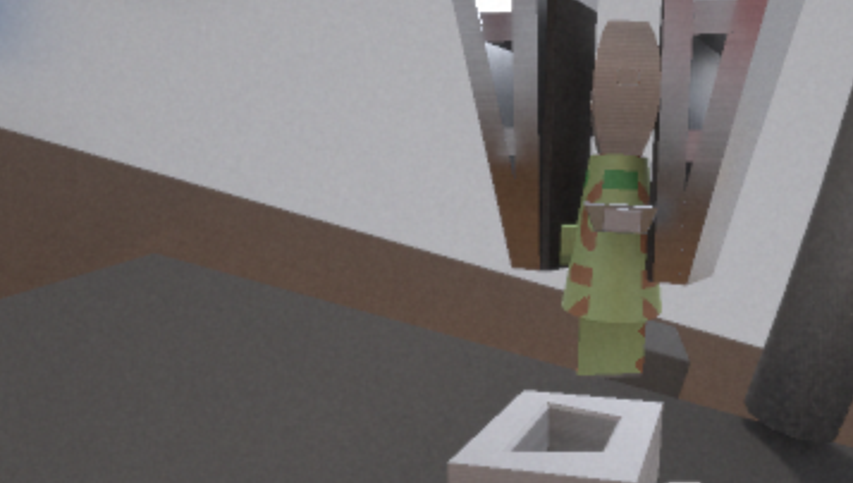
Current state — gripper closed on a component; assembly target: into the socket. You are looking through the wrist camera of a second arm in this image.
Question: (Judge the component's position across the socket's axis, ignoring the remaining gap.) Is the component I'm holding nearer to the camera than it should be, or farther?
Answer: It's farther than it should be.

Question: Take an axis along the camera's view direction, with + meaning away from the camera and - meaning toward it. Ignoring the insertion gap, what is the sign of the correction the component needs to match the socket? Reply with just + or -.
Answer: -

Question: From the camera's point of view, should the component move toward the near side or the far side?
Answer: Toward the near side.

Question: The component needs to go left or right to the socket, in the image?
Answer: Left

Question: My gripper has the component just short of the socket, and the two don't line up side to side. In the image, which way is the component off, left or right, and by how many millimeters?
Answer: Right, 4.1 mm

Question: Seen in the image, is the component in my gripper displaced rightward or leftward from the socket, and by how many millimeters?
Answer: Rightward, 4.1 mm
